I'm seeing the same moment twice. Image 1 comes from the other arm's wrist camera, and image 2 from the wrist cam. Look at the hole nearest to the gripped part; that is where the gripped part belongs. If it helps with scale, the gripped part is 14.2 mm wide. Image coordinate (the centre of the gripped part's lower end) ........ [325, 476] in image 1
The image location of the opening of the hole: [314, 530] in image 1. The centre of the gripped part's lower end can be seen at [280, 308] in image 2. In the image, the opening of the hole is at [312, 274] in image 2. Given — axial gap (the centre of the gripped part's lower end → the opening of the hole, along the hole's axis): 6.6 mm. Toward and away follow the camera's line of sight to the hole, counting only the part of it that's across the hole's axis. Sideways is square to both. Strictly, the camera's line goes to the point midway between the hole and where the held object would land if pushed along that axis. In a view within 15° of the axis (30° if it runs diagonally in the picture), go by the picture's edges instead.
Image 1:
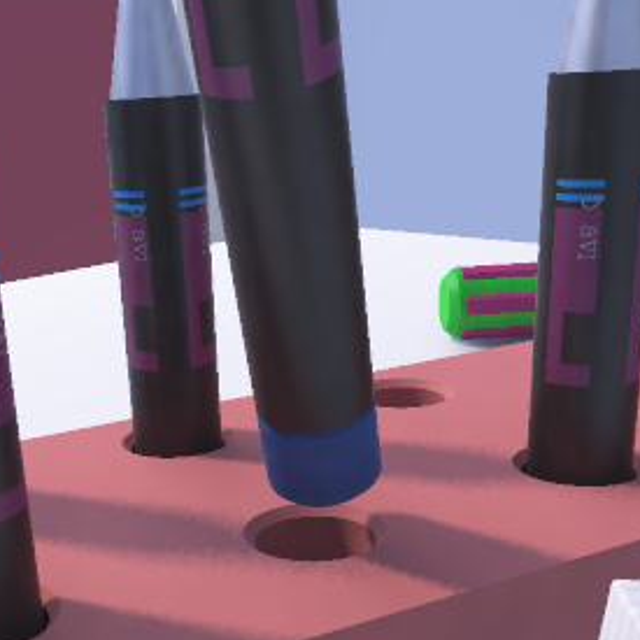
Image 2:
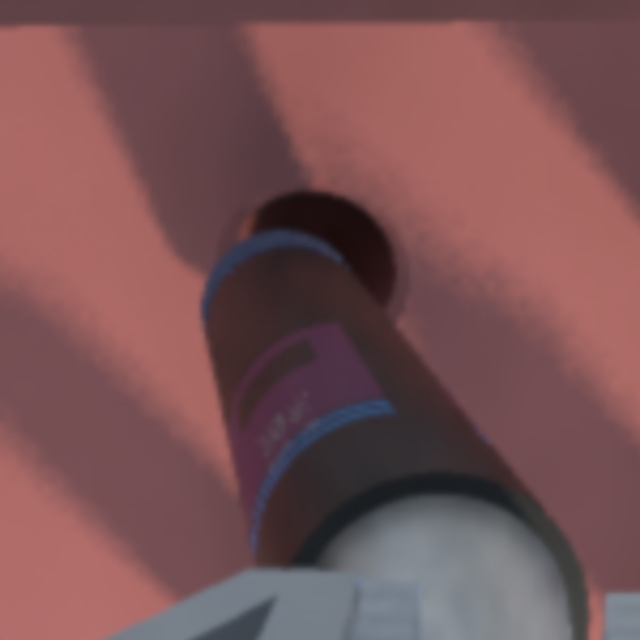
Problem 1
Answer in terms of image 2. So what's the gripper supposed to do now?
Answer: Tilt the gripped part's tail end 8° to the left and 15° further from the camera, pivoting on its leading end. Move the gripped part 1.7 mm to the right and 1.6 mm nearer to the camera. Then slide it straight in.

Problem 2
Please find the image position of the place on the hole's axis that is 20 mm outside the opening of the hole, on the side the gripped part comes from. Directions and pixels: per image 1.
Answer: [311, 376]

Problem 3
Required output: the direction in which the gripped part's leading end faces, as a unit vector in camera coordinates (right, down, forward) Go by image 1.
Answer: [0.18, 0.78, 0.60]

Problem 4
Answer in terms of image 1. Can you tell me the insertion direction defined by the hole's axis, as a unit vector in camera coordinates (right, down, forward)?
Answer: [0.06, 0.93, 0.37]

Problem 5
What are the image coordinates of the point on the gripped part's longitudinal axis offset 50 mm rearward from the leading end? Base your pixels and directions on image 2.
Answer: [340, 433]

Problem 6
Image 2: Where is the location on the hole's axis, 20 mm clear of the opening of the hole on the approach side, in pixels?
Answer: [282, 357]

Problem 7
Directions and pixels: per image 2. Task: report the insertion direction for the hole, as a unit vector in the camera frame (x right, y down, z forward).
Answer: [0.06, -0.44, 0.90]

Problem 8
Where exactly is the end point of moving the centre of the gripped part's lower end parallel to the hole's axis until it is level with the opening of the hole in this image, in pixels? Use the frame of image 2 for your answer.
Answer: [289, 283]

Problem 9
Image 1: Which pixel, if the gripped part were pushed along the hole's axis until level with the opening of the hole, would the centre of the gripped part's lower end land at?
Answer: [326, 524]

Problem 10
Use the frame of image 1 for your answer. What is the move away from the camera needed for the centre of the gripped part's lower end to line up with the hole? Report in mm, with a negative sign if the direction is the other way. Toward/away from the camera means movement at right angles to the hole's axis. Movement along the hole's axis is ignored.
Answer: -1.8

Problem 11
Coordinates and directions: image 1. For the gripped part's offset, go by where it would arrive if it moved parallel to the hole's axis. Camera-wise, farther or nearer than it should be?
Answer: Farther
